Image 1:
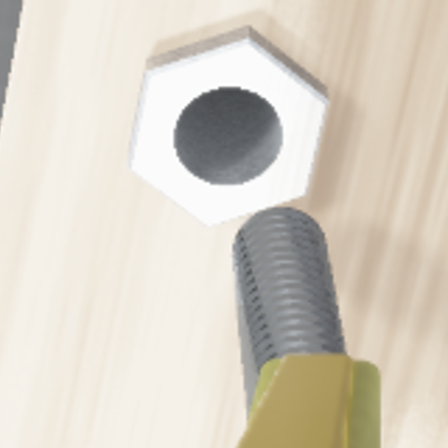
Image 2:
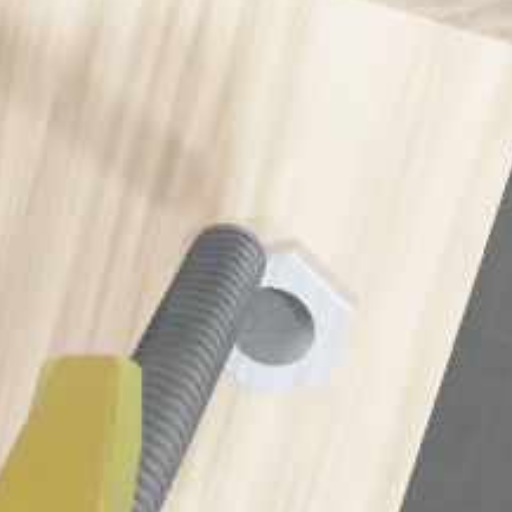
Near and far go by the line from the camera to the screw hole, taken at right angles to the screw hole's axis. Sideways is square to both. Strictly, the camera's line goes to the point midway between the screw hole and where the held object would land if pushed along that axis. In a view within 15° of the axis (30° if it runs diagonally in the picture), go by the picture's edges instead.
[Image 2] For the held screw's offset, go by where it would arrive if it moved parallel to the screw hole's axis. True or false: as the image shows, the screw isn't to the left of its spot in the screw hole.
False
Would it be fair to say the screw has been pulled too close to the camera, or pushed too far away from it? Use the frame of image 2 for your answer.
pulled
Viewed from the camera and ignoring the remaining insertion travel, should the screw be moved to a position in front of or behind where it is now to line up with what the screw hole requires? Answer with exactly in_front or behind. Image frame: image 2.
behind
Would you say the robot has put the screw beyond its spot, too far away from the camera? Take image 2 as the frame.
No
